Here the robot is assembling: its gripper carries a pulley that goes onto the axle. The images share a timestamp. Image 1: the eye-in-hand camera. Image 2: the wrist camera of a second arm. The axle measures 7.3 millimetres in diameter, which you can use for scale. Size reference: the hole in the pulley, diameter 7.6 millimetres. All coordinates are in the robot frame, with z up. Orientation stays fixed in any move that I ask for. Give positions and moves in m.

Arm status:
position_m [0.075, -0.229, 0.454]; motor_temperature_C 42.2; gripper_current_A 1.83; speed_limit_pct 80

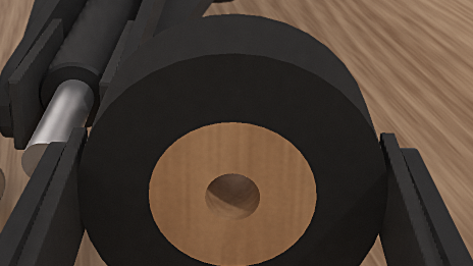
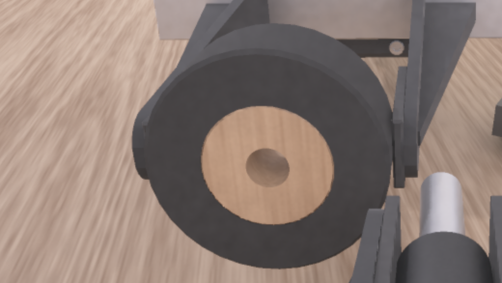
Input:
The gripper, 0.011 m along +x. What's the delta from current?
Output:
[0.011, 0.000, 0.000]
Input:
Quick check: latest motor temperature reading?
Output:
42.2 C
